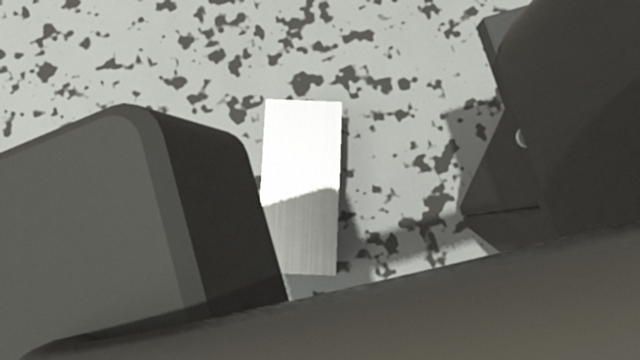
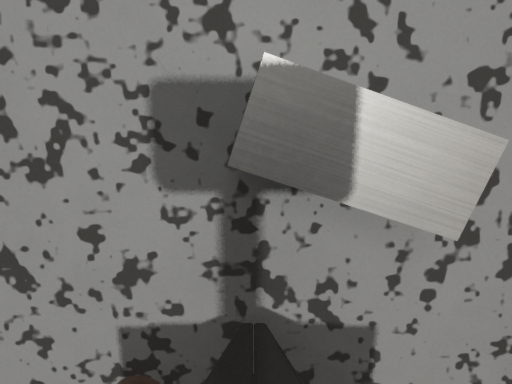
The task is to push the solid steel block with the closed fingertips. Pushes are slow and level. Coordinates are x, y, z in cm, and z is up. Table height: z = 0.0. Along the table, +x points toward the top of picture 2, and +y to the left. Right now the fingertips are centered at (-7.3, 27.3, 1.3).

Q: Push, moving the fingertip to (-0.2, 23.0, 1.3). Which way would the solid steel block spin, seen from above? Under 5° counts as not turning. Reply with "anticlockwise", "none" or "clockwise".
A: anticlockwise

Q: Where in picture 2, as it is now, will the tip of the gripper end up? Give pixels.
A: (399, 120)

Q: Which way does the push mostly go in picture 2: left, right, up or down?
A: up
